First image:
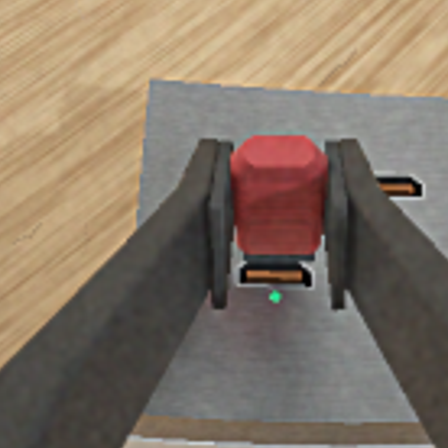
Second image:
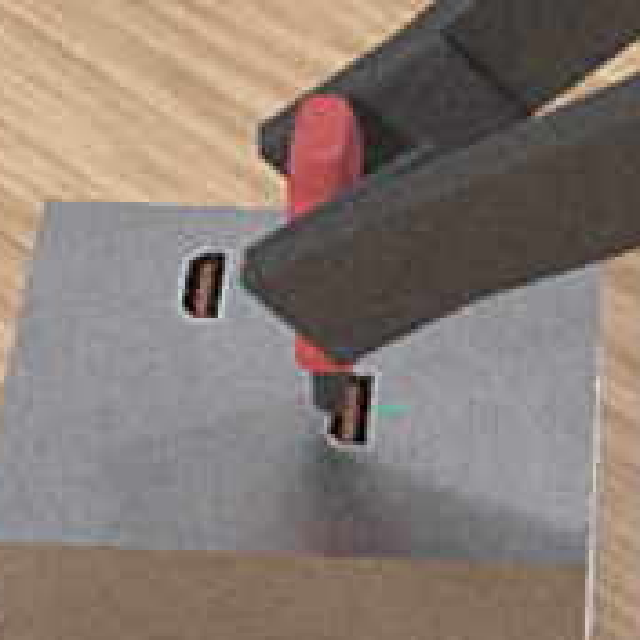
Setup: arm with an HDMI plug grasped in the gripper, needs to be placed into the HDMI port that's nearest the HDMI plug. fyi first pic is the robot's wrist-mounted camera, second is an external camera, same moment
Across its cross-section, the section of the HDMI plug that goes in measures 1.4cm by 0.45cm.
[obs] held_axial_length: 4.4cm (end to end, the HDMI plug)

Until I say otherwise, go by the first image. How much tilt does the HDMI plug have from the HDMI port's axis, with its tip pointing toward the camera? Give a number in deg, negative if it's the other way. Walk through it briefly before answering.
If it were straight, the HDMI plug would be seen about 24° from end-on
It's seen about 23° from end-on
Its upper end leans 24 - 23 = 1° toward the camera, so its tip points away from the camera
Final answer: -1
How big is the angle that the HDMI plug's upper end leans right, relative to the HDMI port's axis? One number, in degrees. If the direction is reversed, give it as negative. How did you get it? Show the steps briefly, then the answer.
Tip at x=278, y=253
30 mm back along its center line: x=278, y=189
If it were straight, that would be at x=299, y=189
The difference has a component of 20.0 px left
At about 5.66 px/mm, that's 20.0 / 5.66 = 3.5 mm
Its upper end leans asin(3.5 / 30) = 7° that way, so its tip points right
Final answer: -7
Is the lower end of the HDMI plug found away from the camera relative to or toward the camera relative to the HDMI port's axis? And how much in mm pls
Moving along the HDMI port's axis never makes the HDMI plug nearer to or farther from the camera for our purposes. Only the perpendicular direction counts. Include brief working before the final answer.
The first image: tip at x=278, y=253, HDMI port at x=275, y=273
The second image: tip at x=332, y=376, HDMI port at x=350, y=409
Let g be the gap along the axis, d the offset away from the first image's camera, and s the offset to the right in the first image
s ≈ -0.5 mm
In the first image it looks 4.1 mm out along the axis: 0.39 g + 0.92 d = 4.1
In the second image it looks 4.3 mm out along the axis: 0.76 g + 0.24 d + 0.6 s = 4.3
Solving: g = 5.4 mm, d = 2.2 mm
Final answer: Away, 2.2 mm
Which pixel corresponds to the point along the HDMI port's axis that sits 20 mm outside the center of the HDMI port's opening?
x=287, y=235
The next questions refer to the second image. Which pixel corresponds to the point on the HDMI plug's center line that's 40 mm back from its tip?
x=323, y=154
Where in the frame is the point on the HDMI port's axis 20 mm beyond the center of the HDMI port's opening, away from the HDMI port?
x=347, y=290
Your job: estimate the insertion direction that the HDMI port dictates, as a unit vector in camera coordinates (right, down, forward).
[-0.02, 0.70, 0.72]
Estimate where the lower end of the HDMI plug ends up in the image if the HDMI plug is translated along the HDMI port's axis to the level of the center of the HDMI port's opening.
x=333, y=407
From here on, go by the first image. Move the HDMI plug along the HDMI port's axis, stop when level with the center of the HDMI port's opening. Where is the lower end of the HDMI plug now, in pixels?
x=275, y=263
